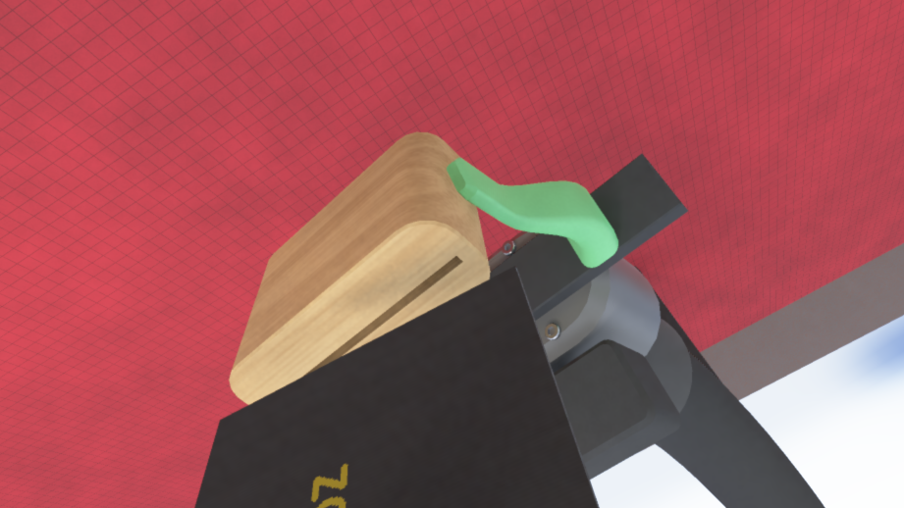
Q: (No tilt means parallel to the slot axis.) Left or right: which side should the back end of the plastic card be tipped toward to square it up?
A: Left

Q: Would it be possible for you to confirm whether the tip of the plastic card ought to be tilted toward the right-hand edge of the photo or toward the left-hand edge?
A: It ought to be tilted toward the right-hand edge.

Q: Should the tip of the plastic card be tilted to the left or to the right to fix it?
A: The tip should be tilted to the right.

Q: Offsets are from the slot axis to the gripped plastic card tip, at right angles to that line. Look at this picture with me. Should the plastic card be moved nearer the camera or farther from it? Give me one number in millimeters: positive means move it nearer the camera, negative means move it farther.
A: -22 mm

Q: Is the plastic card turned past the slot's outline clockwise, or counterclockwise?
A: clockwise

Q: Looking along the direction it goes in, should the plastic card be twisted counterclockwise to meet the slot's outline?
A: Yes.

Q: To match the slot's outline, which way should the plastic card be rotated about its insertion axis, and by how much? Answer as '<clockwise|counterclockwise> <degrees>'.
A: counterclockwise 12
